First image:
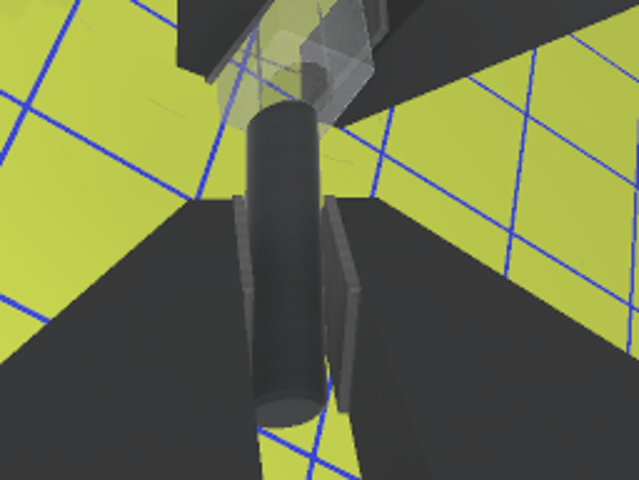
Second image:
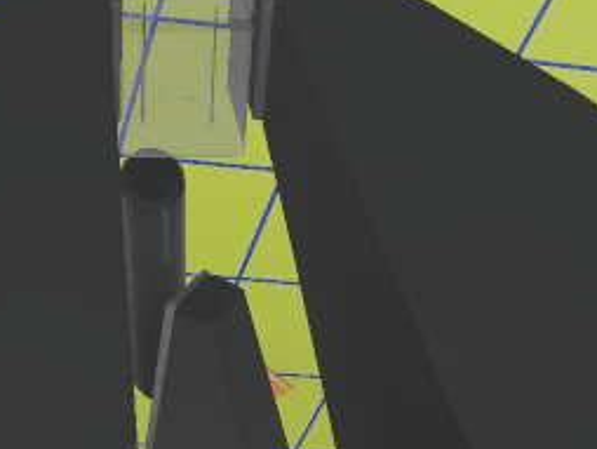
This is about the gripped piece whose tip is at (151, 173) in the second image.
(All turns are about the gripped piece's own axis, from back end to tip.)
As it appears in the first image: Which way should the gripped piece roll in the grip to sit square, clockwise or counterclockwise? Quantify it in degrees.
Counterclockwise, 28°
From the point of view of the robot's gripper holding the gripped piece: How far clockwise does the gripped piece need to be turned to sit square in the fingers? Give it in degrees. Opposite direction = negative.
-28
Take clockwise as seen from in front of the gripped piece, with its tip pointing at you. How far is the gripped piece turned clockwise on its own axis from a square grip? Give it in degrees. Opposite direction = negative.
-28
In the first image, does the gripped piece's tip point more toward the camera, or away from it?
Away
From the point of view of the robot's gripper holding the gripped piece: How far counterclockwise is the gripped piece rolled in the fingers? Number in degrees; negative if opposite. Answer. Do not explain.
-28
